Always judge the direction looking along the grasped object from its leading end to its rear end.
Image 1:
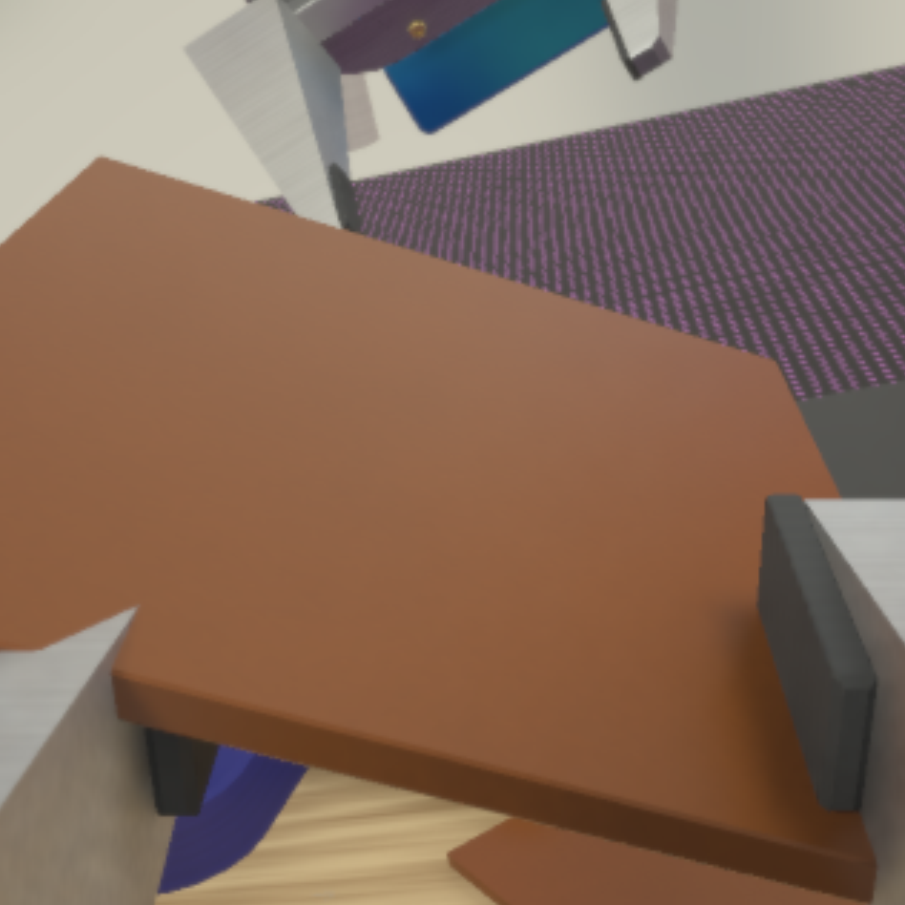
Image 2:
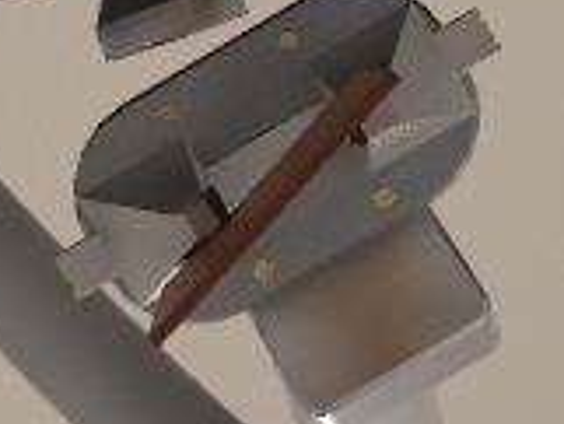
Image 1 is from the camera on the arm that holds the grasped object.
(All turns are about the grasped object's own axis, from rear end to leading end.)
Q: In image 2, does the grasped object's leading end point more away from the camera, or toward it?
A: Toward
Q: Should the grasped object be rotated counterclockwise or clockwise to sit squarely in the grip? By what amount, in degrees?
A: Clockwise, 17°
